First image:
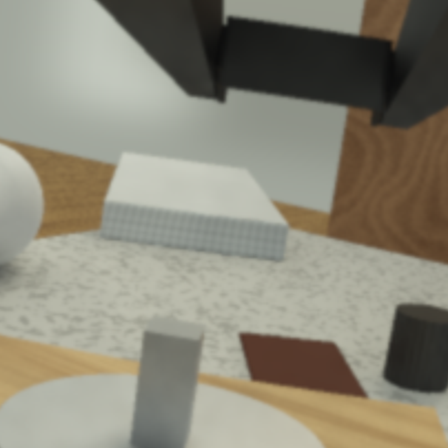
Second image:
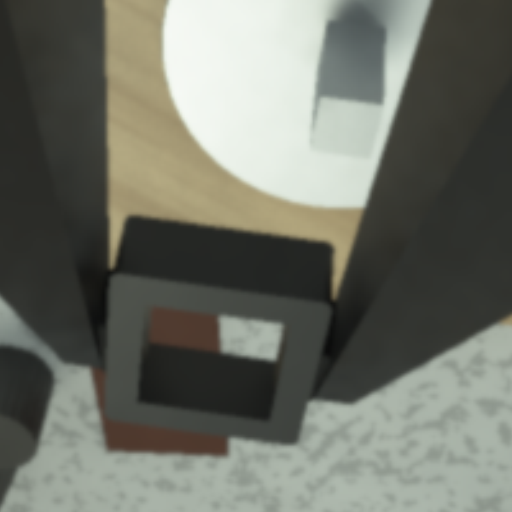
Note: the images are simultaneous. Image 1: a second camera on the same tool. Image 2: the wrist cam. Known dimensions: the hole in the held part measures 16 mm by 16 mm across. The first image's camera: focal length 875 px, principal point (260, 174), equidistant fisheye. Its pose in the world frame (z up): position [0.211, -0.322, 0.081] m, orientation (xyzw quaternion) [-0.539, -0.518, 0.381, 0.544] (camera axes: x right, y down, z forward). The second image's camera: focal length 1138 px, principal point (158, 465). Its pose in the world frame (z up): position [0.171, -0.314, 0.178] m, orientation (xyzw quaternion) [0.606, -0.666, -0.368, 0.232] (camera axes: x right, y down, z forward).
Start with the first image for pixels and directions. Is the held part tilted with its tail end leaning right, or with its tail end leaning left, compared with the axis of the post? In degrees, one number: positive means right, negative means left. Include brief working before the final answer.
Leading end at (300, 97)
10 mm back along its center line: (309, 33)
If it were straight, that would be at (310, 33)
The difference has a component of 0.3 px left
At about 6.52 px/mm, that's 0.3 / 6.52 = 0.0 mm
Its tail end leans asin(0.0 / 10) = 0° that way
So: 0
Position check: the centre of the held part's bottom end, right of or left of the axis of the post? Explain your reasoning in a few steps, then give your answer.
Leading end at (300, 97), post at (175, 327)
Gap along the axis ≈ 39.7 mm
Pushed straight on, it lands at (260, 342)
Its miss has a component of 86.5 px right
Scale that way ≈ 6.22 px/mm
Offset = 86.5 / 6.22 = 13.9 mm
So: right
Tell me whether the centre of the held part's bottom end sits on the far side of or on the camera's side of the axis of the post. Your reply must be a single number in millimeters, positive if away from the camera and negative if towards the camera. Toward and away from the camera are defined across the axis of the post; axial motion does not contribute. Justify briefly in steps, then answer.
The first image: leading end at (300, 97), post at (175, 327)
The second image: leading end at (219, 304), post at (345, 128)
Let g be the gap along the axis, d the offset away from the first image's camera, and s the offset to the right in the first image
s ≈ 13.9 mm
In the first image it looks 37.3 mm out along the axis: 0.95 g + 0.3 d - 0.02 s = 37.3
In the second image it looks 20.3 mm out along the axis: 0.56 g + 0.82 d - 0.07 s = 20.3
Solving: g = 40.0 mm, d = -1.4 mm
So: -1.4
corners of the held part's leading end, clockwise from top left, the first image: (215, 86), (230, 85), (370, 106), (383, 112)
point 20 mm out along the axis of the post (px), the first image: (192, 207)
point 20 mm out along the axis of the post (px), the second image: (340, 218)
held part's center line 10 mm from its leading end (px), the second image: (210, 364)
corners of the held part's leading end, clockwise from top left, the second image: (124, 211), (336, 241), (301, 385), (116, 359)
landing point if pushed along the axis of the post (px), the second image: (248, 112)
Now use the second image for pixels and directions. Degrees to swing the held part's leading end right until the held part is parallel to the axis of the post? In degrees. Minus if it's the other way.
0
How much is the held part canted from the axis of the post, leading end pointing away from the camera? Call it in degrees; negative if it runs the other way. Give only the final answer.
0
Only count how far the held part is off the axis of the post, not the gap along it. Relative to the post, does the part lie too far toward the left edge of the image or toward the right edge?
It lies too far toward the left edge.
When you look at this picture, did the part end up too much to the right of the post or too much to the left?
left
